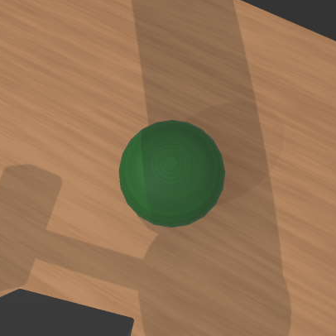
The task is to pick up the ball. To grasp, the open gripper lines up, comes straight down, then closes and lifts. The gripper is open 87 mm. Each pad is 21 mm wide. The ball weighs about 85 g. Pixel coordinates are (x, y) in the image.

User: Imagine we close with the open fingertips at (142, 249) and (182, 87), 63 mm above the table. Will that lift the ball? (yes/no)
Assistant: no
